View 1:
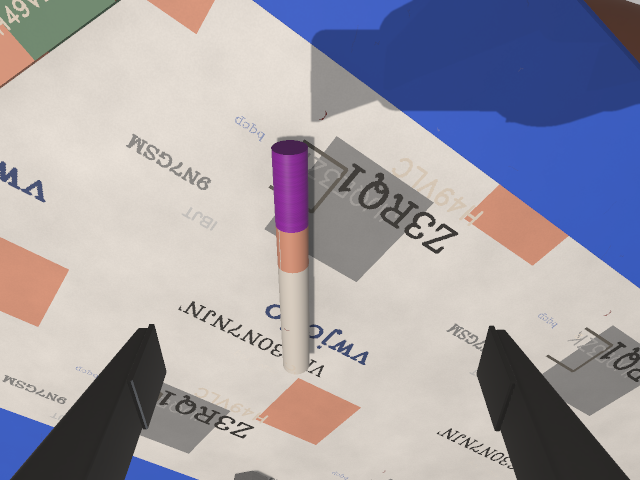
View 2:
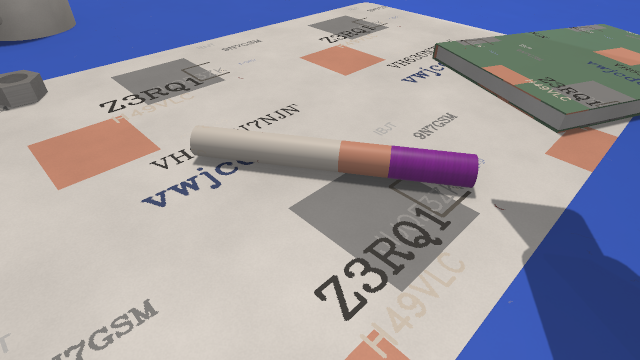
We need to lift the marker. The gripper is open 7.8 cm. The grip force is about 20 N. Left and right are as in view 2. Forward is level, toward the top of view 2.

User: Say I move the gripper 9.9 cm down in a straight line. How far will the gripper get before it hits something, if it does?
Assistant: All the way
